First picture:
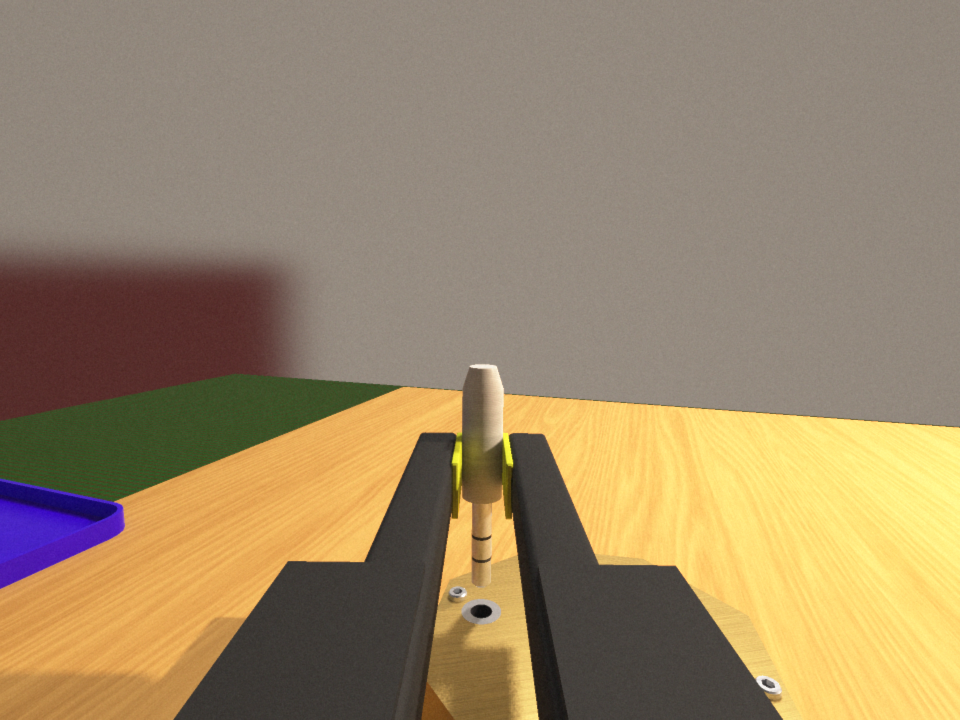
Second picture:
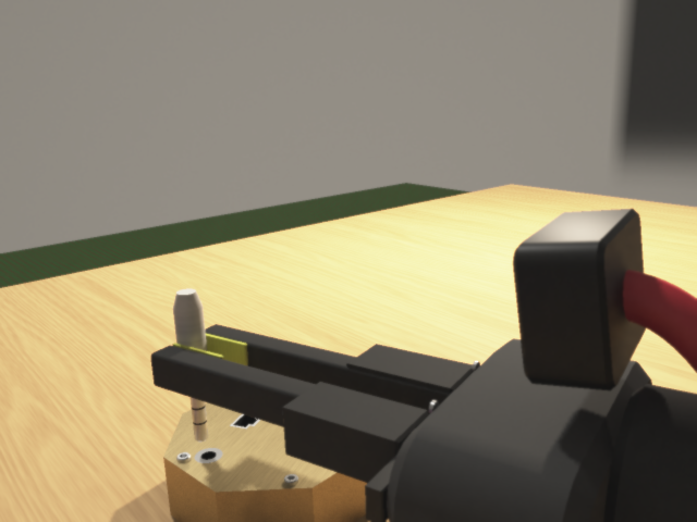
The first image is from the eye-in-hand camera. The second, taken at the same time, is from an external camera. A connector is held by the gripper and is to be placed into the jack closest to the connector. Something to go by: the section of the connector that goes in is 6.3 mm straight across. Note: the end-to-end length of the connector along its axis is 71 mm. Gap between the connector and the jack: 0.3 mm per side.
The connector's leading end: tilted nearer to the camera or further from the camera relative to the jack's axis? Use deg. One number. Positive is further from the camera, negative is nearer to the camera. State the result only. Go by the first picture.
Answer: 0

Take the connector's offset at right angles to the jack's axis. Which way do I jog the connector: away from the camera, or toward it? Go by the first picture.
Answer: toward

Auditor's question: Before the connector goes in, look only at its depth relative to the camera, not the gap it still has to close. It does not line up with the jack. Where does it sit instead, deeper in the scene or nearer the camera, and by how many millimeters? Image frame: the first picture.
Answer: Deeper in the scene, 3.3 mm
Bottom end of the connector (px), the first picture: (481, 583)
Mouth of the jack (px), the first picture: (481, 611)
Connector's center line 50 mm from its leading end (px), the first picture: (482, 434)
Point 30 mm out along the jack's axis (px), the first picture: (482, 522)
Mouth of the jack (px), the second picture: (208, 455)
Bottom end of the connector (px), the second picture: (201, 439)
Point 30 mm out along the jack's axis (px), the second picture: (202, 396)
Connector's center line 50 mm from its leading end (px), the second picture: (191, 338)
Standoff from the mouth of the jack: 7.5 mm
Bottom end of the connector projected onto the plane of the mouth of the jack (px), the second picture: (203, 453)
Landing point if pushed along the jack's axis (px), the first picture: (481, 604)
